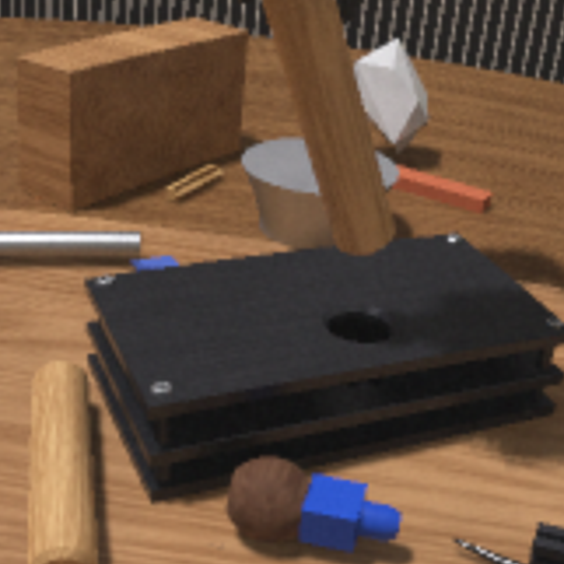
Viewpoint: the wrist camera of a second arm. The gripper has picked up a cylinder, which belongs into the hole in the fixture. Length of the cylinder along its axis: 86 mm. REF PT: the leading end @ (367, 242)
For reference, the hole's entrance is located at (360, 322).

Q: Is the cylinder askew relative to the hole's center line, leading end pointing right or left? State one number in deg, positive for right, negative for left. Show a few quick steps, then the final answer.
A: Leading end at (367, 242)
50 mm back along its center line: (323, 86)
If it were straight, that would be at (390, 76)
The difference has a component of 64.9 px left
At about 3.78 px/mm, that's 64.9 / 3.78 = 17.2 mm
Its upper end leans asin(17.2 / 50) = 20° that way, so its leading end points right
=> 20
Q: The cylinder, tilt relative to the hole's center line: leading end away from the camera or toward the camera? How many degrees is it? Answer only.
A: 7° away
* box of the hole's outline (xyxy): [327, 307, 392, 339]
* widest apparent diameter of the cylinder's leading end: 48 px
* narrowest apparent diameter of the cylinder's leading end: 24 px
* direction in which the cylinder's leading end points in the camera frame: [0.20, 0.70, 0.69]
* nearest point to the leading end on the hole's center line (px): (371, 240)
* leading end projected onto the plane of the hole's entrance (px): (355, 325)
